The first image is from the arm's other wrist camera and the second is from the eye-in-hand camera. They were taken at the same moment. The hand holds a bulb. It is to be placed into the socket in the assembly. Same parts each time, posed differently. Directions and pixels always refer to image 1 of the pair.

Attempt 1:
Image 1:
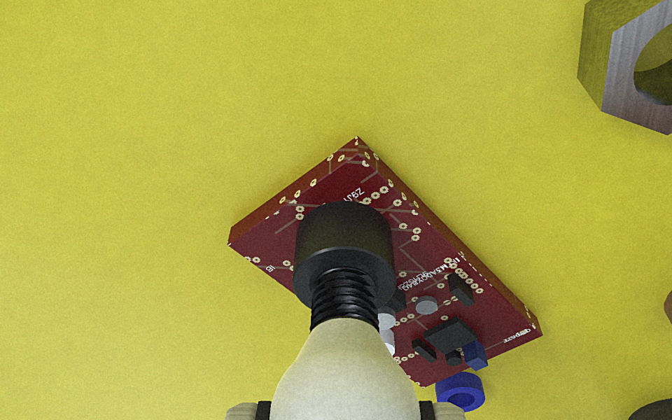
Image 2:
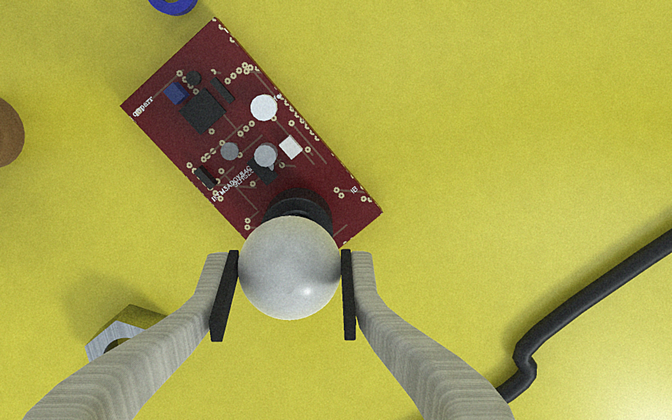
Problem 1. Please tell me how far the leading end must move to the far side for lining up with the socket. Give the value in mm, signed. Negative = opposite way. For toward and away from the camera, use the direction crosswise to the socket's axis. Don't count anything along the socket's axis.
-0.3

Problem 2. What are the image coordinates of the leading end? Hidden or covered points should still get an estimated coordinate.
(344, 286)

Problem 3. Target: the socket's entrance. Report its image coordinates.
(344, 285)

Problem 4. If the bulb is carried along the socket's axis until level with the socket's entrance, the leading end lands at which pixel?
(344, 286)

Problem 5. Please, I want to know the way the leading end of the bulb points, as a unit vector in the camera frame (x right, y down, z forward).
[0.01, -0.64, 0.77]

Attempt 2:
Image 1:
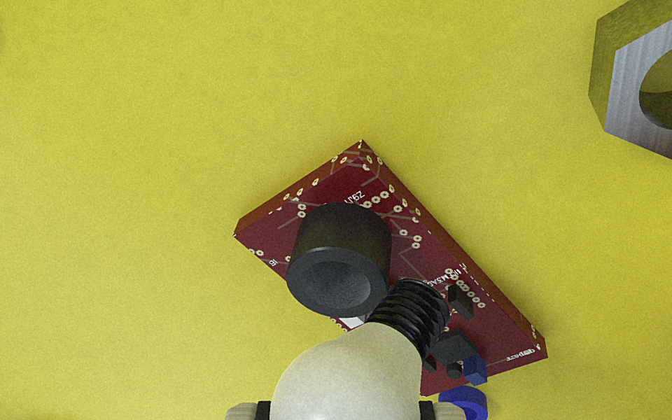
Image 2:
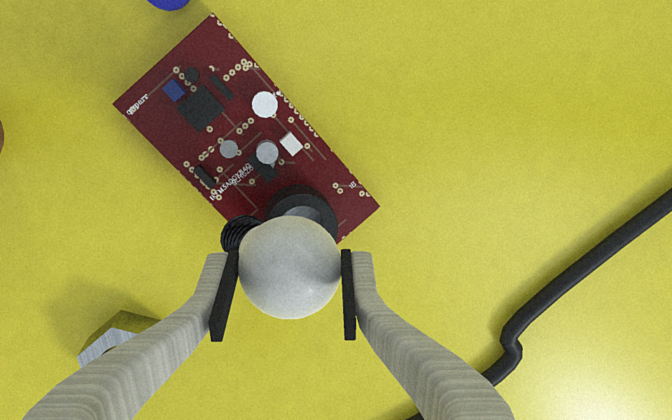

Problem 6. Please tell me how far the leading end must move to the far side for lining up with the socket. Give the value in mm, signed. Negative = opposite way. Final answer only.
1.0

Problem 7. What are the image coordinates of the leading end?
(420, 302)

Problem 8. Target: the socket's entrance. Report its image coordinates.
(335, 285)

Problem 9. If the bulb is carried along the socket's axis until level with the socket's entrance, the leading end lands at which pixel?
(420, 292)

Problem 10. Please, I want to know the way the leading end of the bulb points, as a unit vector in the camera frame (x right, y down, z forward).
[0.54, -0.54, 0.65]
